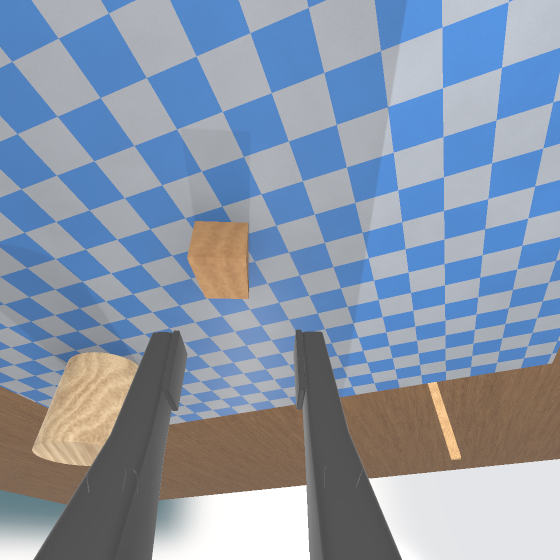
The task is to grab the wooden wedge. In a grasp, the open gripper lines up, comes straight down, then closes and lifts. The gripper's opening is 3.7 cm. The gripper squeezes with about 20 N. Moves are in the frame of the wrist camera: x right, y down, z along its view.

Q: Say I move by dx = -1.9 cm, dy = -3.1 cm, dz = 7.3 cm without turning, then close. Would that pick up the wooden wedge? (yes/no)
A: yes

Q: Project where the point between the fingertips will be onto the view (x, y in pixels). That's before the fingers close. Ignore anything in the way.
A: (220, 261)

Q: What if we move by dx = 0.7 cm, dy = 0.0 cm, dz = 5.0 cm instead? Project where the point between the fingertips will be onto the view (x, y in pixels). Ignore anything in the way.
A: (266, 323)

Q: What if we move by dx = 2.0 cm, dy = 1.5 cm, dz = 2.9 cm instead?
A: (295, 365)

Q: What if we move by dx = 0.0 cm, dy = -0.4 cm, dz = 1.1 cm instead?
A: (242, 326)

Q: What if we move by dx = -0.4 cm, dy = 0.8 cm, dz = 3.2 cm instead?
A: (239, 347)

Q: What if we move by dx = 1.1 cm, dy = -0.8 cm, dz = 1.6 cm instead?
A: (273, 314)

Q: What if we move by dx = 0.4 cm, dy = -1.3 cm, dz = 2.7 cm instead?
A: (257, 298)

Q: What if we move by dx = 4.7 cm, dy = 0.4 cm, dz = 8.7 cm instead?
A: (338, 323)
